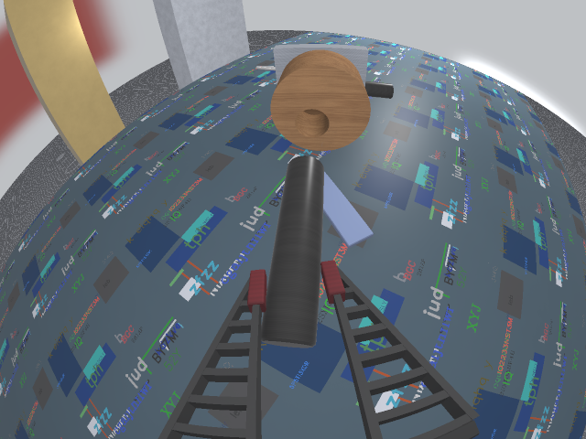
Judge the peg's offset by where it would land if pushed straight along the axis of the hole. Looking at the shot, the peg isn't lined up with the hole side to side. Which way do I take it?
Right
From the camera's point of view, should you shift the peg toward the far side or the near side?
The far side
